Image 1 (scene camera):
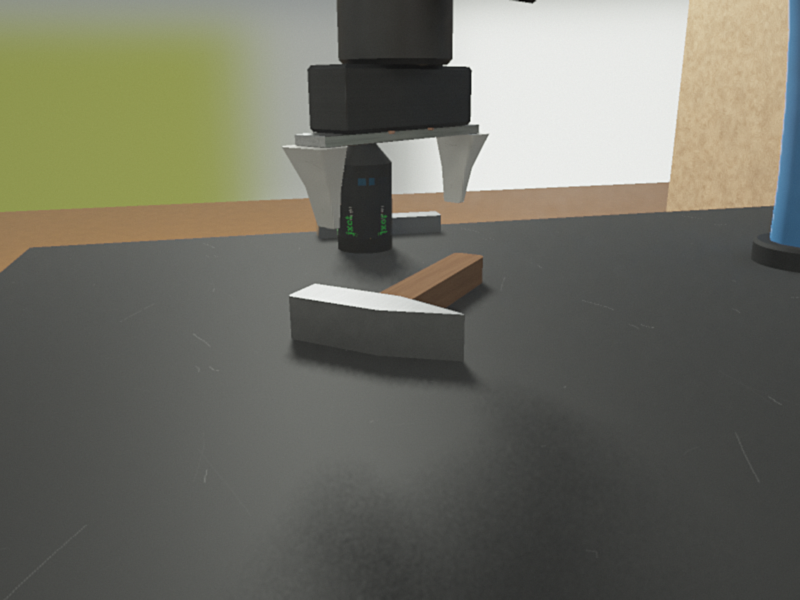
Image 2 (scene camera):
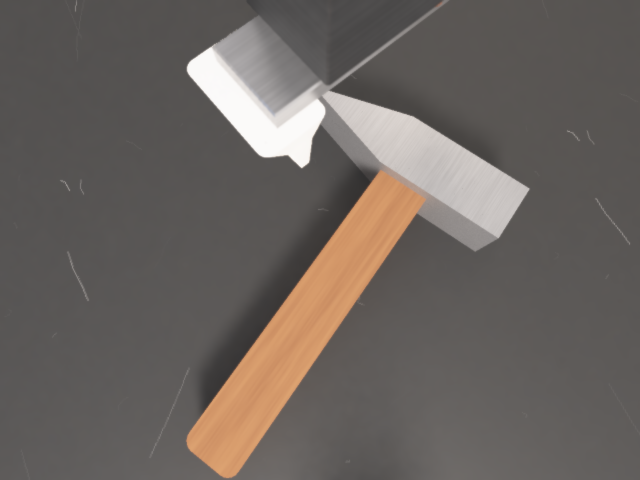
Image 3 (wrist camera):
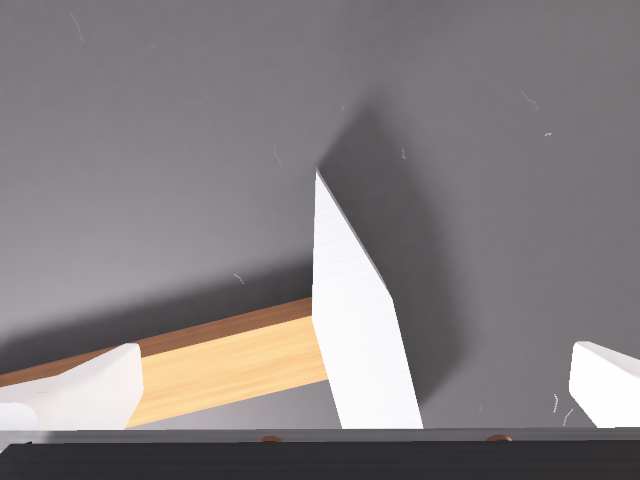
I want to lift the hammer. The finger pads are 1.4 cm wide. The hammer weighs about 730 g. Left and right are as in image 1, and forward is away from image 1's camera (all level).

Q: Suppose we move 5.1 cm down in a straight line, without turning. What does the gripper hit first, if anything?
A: Nothing
